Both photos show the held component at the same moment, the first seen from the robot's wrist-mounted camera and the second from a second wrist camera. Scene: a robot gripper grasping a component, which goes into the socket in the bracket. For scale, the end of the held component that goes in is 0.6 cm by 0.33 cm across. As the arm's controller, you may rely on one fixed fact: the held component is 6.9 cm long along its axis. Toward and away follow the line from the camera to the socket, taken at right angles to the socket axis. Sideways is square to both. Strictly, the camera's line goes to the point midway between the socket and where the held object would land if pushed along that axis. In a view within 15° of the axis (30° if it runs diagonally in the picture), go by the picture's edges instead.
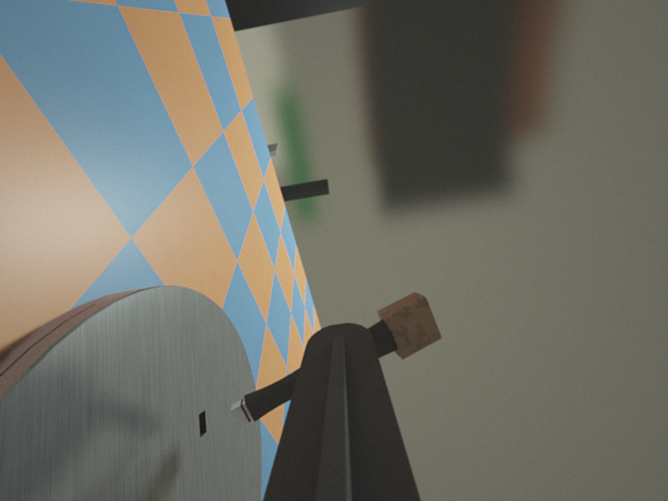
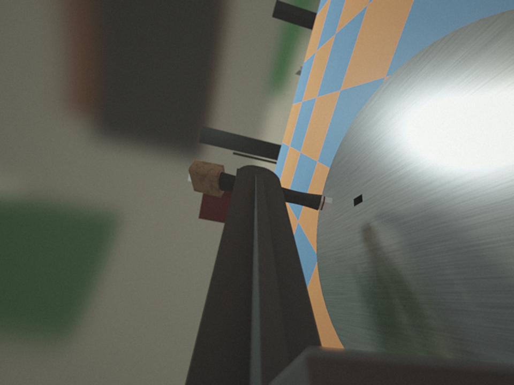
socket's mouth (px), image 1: (202, 423)
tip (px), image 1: (235, 416)
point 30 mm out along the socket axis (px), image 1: (294, 411)
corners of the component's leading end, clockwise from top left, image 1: (231, 404), (240, 420), (238, 427), (230, 411)
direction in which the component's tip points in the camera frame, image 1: [-0.90, 0.41, -0.16]
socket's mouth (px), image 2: (357, 200)
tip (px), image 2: (330, 205)
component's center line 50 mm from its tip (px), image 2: (229, 183)
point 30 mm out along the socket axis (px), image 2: (297, 187)
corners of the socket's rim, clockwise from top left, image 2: (353, 199), (362, 193), (362, 201), (353, 206)
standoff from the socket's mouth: 12.7 mm
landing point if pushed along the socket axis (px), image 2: (355, 210)
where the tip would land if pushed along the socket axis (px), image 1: (195, 421)

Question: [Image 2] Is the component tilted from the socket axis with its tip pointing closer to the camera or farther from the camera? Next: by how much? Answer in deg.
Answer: closer, 19.6°

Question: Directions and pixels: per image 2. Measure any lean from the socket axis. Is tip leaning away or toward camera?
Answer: toward

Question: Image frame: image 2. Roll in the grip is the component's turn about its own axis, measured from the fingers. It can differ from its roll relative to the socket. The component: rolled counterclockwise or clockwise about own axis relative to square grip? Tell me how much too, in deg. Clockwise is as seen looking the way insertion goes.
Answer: clockwise, 11.2°

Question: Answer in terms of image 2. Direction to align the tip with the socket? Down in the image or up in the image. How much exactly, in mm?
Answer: up, 4.8 mm

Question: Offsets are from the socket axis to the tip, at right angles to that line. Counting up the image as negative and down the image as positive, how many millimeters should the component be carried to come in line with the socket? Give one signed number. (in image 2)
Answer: -4.8 mm

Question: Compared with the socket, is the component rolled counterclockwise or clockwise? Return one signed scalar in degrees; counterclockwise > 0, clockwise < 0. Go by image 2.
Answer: 17.9

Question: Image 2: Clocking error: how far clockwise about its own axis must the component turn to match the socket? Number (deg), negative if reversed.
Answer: 17.9
